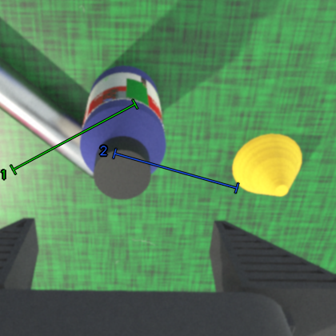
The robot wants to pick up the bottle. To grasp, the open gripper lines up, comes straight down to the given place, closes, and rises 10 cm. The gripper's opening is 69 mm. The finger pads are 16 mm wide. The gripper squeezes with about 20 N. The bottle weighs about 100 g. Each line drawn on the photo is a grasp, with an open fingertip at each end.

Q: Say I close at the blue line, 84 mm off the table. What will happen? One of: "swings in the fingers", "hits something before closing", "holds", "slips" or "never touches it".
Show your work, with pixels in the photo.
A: Open fingertips: [114, 153] and [236, 188]
Way in: a finger hits the bottle at [109, 153].
Answer: hits something before closing
